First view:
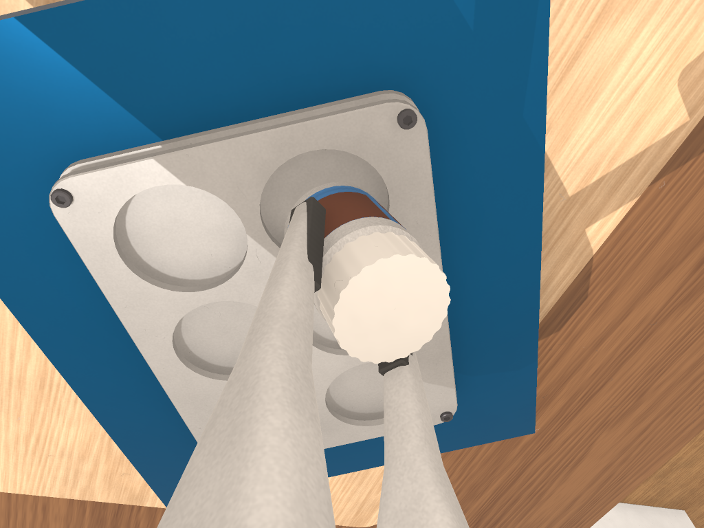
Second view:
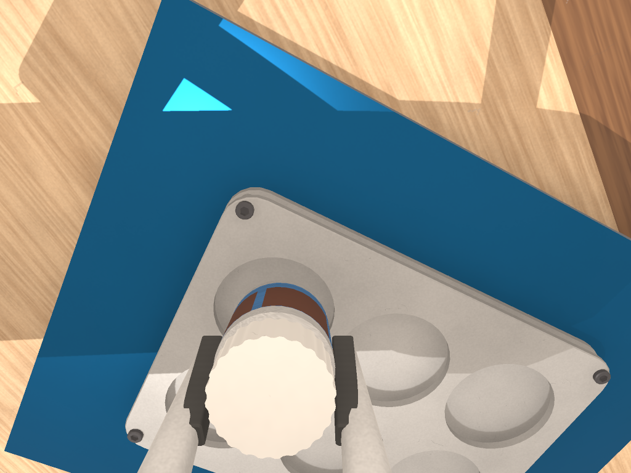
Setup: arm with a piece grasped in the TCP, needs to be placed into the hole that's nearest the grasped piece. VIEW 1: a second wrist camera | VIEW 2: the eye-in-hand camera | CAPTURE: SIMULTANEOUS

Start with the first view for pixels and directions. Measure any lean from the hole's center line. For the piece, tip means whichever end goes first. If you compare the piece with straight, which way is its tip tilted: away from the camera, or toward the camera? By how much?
Away from the camera, 7 degrees

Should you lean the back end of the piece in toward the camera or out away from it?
away

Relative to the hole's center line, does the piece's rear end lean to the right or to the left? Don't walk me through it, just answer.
right

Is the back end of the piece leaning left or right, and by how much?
Right, 13°

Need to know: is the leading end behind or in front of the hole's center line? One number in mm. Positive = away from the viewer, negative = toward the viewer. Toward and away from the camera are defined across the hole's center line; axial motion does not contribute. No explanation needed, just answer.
2.3

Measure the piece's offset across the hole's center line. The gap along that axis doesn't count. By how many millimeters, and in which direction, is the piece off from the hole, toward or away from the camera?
2.3 mm away from the camera
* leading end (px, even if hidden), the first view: [331, 227]
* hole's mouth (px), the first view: [325, 209]
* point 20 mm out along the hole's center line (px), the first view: [330, 246]
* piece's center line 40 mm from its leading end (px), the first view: [380, 293]
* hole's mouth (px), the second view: [274, 311]
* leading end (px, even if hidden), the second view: [280, 324]
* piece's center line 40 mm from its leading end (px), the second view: [273, 381]
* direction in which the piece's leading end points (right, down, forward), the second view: [-0.03, -0.15, 0.99]
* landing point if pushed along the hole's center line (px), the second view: [281, 312]
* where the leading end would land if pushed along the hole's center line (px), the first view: [330, 215]

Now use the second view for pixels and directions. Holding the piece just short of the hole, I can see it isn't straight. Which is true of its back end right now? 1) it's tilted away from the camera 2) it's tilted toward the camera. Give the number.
2

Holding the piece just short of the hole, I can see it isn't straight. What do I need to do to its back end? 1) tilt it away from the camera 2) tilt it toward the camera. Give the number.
1
